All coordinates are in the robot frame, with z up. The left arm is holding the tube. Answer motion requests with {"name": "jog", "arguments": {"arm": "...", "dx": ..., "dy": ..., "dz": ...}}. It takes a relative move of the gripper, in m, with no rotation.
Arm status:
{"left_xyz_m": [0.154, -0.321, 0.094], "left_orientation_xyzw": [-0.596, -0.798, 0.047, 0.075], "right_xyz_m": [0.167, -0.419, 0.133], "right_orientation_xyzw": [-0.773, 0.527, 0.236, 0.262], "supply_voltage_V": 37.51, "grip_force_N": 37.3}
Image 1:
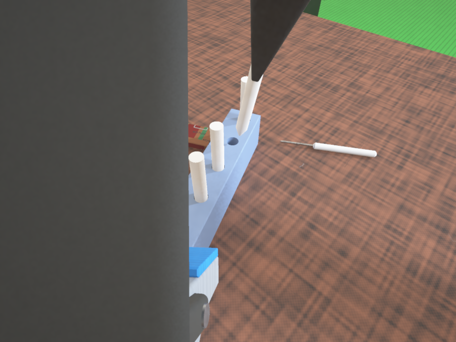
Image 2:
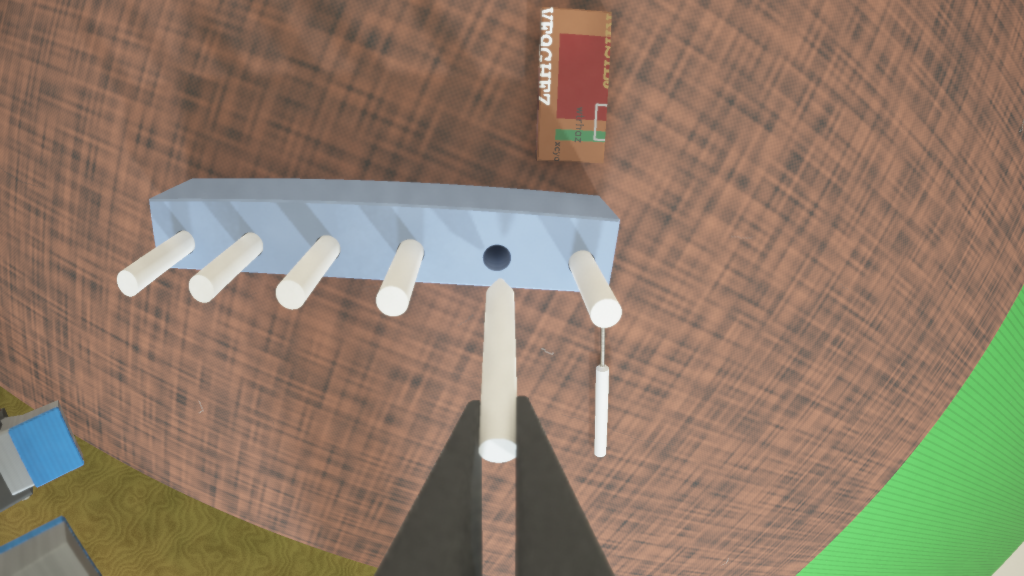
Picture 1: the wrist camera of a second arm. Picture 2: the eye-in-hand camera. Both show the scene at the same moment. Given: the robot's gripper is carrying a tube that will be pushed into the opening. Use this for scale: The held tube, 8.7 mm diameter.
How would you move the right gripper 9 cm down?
{"name": "jog", "arguments": {"arm": "right", "dx": 0.000, "dy": 0.000, "dz": -0.090}}
